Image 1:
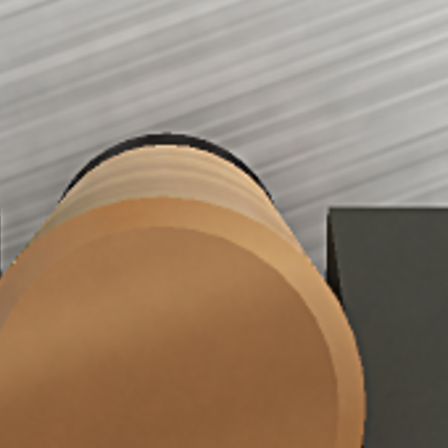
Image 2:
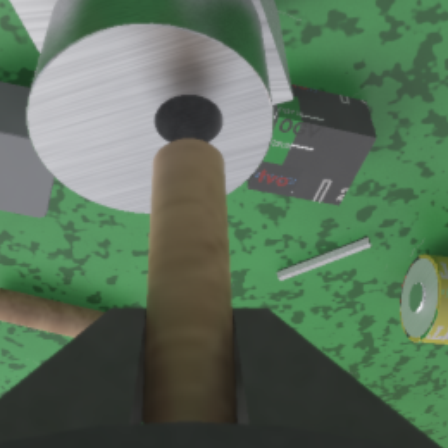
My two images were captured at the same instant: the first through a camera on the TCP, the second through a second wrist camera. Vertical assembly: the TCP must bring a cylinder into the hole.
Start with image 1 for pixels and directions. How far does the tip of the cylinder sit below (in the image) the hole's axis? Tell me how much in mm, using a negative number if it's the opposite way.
0
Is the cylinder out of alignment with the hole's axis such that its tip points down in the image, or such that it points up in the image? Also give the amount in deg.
0°
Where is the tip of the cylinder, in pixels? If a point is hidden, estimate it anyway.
(166, 271)
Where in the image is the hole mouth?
(166, 254)
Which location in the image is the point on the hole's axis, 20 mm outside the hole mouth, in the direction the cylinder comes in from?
(166, 283)
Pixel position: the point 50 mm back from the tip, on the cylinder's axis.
(162, 385)
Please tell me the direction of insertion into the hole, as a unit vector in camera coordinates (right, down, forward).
[0.00, 0.13, 0.99]
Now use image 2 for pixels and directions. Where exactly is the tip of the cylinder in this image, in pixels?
(188, 162)
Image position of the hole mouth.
(188, 121)
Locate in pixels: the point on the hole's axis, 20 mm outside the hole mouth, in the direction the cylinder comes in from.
(188, 197)
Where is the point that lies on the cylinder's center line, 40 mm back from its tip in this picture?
(189, 356)
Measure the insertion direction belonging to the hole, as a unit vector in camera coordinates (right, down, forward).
[0.00, -0.69, 0.72]
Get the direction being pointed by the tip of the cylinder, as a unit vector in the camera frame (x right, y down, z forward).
[0.00, -0.69, 0.72]
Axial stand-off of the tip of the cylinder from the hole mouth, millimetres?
11 mm
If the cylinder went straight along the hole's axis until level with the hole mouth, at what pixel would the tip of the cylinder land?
(188, 121)
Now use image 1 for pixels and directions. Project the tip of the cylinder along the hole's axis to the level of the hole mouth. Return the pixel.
(166, 256)
